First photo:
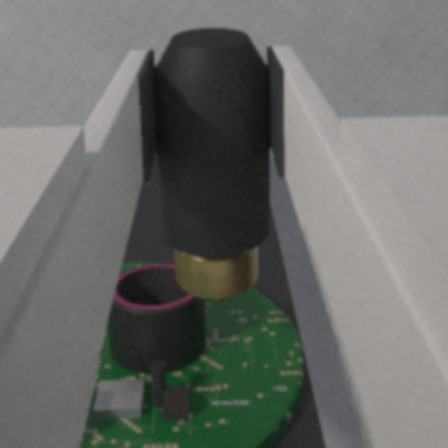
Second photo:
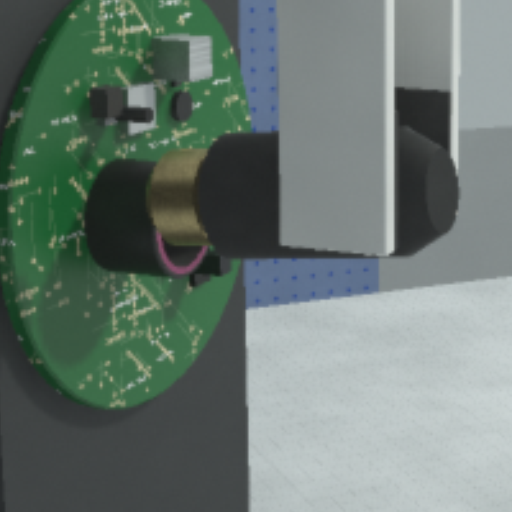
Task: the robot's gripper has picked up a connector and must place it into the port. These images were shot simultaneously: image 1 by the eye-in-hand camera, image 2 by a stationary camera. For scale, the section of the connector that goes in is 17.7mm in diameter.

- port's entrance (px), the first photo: [155, 285]
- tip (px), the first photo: [217, 283]
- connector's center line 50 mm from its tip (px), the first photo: [210, 63]
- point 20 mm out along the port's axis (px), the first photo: [151, 203]
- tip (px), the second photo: [164, 197]
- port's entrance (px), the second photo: [185, 221]
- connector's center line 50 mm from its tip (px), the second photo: [415, 191]
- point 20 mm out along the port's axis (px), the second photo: [279, 231]
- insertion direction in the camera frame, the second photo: [-0.96, -0.09, 0.26]
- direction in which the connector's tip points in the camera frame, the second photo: [-0.96, 0.02, 0.28]
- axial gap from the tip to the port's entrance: 4 mm
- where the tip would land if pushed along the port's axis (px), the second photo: [144, 195]
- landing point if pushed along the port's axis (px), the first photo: [217, 301]

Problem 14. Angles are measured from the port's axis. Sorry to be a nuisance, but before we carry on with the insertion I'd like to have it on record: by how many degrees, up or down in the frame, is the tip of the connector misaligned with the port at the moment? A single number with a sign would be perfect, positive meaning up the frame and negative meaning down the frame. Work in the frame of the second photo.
-6°

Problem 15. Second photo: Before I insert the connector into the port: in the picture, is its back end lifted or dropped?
Lifted

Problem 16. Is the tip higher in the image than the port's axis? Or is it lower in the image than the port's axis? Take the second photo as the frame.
higher

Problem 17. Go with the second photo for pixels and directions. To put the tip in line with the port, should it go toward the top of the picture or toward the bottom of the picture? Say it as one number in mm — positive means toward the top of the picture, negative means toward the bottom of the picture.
-4

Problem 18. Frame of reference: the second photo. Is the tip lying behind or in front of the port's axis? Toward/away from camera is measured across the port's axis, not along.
in front

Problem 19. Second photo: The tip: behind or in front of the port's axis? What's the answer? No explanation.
in front

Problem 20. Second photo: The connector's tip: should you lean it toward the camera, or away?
toward

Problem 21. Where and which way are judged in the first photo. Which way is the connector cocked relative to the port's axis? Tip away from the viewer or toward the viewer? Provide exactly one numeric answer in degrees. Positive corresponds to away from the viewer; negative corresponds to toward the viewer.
6

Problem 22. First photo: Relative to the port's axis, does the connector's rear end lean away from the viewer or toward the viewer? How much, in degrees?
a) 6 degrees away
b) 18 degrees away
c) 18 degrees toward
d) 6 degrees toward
d
